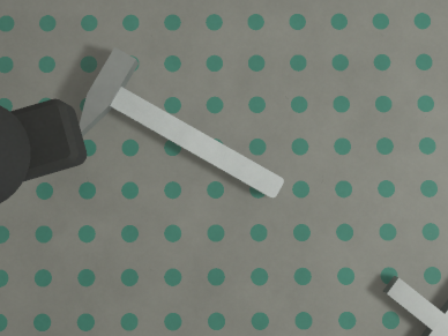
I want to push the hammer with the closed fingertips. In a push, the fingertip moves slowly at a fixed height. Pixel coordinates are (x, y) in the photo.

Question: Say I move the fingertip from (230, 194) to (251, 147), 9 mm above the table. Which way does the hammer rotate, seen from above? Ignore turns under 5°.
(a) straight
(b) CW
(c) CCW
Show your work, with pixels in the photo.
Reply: In the photo, it goes mostly up.
The center of mass is at (117, 94).
The push's line passes right of the center of mass.
Pushing up, right of the center of mass, turns it counterclockwise.
Answer: c
